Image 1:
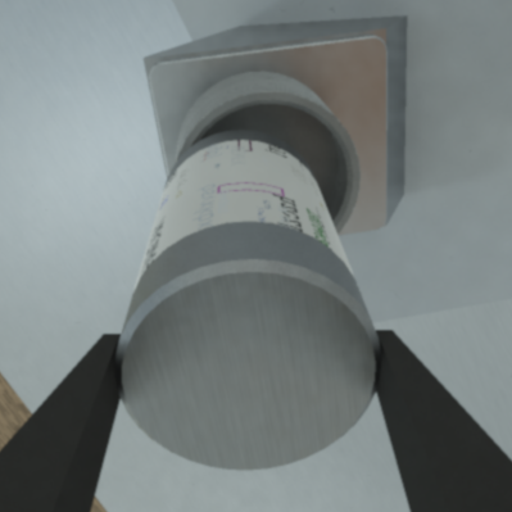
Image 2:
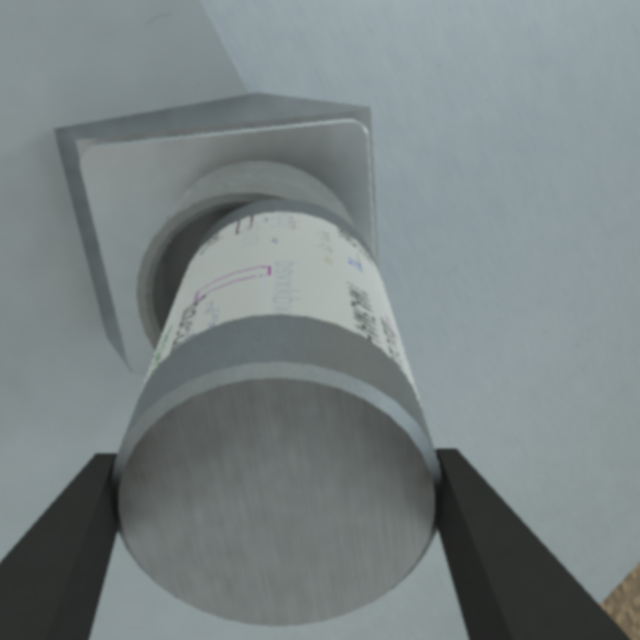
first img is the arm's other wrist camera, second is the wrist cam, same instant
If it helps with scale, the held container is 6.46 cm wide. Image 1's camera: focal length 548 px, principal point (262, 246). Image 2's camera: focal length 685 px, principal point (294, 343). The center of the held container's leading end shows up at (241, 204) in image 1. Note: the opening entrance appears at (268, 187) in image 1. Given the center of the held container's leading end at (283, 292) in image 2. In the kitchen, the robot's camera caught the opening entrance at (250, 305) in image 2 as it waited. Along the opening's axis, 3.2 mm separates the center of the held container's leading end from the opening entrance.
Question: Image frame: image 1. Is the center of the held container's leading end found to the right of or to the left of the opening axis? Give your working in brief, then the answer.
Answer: Leading end at (241, 204), opening at (268, 187)
Gap along the axis ≈ 3.2 mm
Pushed straight in, it lands at (241, 201)
Its miss has a component of 29.6 px left
Scale that way ≈ 2.38 px/mm
Offset = 29.6 / 2.38 = 12.4 mm
Final answer: Left

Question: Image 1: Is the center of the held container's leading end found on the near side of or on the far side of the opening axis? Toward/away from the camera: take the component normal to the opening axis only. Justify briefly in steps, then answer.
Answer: Image 1: leading end at (241, 204), opening at (268, 187)
Image 2: leading end at (283, 292), opening at (250, 305)
Let g be the gap along the axis, d the offset away from image 1's camera, and s the offset to the right in image 1
s ≈ -12.5 mm
In image 1 it looks 3.9 mm out along the axis: 0.37 g + 0.93 d + 0.07 s = 3.9
In image 2 it looks -6.7 mm out along the axis: 0.41 g - 0.82 d + 0.39 s = -6.7
Solving: g = 3.2 mm, d = 3.8 mm
Final answer: Far side

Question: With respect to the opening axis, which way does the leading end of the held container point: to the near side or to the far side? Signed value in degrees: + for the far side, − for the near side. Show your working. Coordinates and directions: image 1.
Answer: If it were straight, the held container would be seen about 23° from end-on
It's seen about 23° from end-on
Its tail end leans 23 - 23 = 0°
Final answer: 0
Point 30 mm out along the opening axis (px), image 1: (276, 216)
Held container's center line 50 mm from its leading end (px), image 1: (244, 262)
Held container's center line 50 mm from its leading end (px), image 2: (281, 365)
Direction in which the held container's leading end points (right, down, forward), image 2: [0.00, -0.45, 0.89]
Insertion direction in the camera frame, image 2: [0.04, -0.45, 0.89]
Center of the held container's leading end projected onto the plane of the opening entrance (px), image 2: (283, 289)

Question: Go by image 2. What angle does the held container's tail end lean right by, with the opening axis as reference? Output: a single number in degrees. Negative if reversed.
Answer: 2

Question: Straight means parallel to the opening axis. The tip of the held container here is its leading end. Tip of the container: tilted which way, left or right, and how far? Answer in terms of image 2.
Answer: 2° to the left
